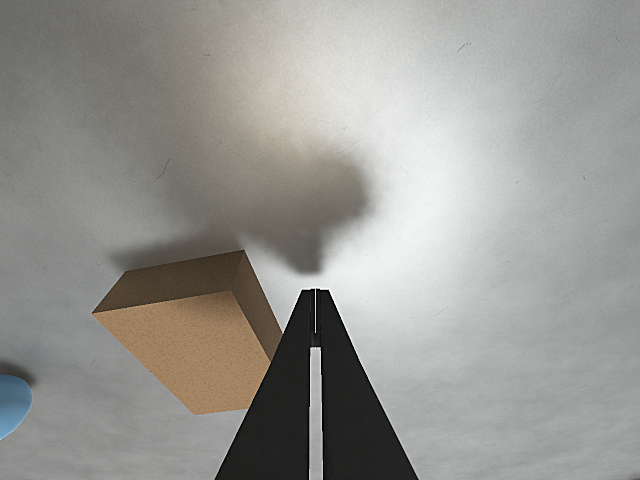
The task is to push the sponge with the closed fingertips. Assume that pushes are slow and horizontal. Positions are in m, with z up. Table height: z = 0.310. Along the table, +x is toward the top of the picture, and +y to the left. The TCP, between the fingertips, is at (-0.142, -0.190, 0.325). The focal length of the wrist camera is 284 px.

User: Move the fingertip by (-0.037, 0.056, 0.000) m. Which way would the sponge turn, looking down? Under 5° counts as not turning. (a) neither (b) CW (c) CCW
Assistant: a

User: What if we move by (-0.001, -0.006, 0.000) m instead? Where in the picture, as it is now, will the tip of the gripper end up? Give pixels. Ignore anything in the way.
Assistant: (326, 296)

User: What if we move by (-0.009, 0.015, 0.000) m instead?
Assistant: (289, 307)

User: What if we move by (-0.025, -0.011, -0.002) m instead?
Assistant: (334, 322)
